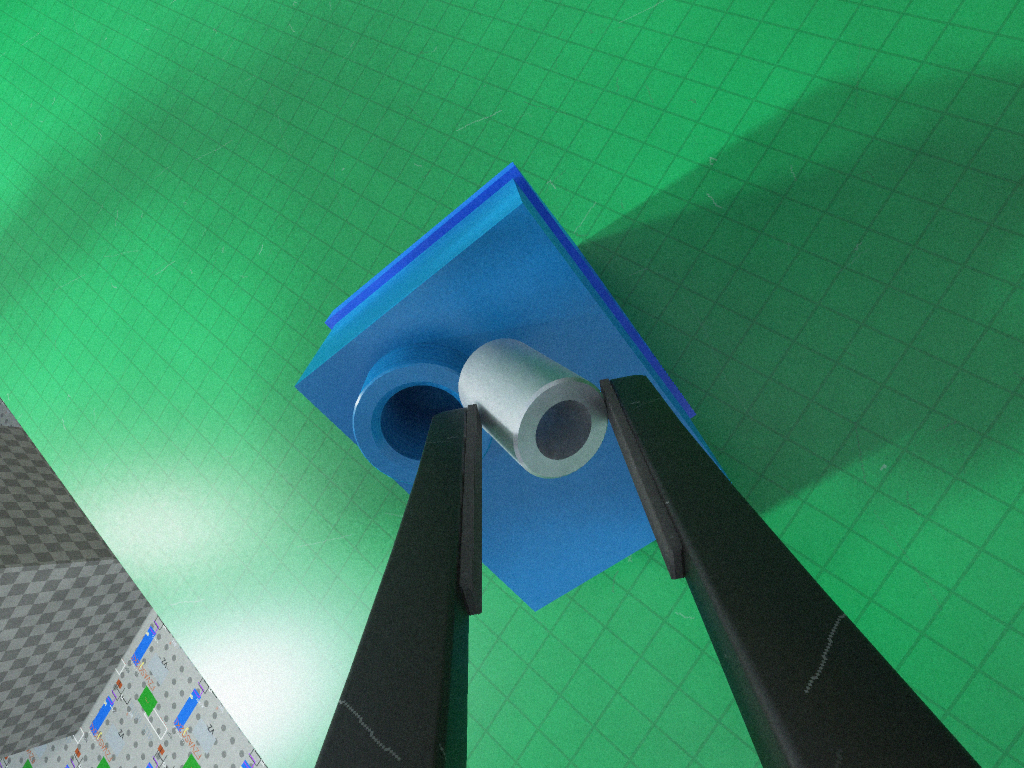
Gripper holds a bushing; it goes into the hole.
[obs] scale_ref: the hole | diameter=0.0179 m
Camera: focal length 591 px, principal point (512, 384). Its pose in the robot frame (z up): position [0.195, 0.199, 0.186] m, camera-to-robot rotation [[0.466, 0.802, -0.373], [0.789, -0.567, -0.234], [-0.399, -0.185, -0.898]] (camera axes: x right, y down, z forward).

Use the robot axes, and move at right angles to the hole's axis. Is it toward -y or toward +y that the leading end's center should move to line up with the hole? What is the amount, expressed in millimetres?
20.1 mm -y
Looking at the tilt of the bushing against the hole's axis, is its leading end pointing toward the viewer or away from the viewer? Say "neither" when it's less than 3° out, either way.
Away
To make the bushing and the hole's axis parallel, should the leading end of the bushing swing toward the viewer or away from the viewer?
Toward
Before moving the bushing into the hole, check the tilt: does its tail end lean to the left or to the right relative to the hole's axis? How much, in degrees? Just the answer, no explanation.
22.3° right
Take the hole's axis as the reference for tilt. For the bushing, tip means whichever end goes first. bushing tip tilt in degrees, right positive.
-22.3
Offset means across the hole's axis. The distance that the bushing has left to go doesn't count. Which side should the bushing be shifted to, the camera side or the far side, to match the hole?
The far side, 14.0 mm.
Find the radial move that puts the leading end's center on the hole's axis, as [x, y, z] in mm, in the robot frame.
[0.1, -20.1, -0.1]
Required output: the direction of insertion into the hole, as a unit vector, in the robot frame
[-0.70, 0.00, -0.71]
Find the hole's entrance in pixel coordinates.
(423, 428)
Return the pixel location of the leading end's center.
(500, 382)
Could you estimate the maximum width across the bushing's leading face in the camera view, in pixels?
90
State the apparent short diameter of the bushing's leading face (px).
77
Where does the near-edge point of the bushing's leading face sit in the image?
(502, 338)
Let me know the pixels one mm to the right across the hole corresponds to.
4.9
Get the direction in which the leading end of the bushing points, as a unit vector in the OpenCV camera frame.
[-0.43, -0.32, 0.85]
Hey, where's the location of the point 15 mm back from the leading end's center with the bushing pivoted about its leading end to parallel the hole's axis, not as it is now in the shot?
(503, 420)
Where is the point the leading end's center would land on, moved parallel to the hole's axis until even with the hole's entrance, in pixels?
(500, 371)
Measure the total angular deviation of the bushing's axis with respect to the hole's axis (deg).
23.4
